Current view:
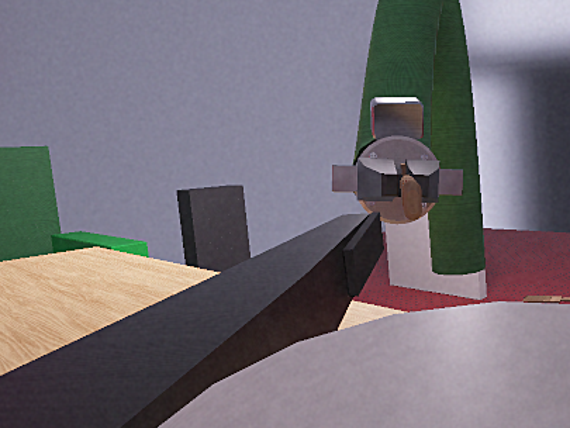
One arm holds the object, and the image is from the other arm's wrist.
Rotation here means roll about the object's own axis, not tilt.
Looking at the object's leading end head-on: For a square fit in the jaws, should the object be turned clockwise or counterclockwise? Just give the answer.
clockwise
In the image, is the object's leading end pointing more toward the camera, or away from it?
toward
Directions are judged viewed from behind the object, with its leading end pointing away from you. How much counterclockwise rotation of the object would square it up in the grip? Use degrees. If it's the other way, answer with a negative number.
4.3
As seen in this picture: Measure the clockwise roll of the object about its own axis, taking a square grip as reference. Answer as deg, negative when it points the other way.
-4.3
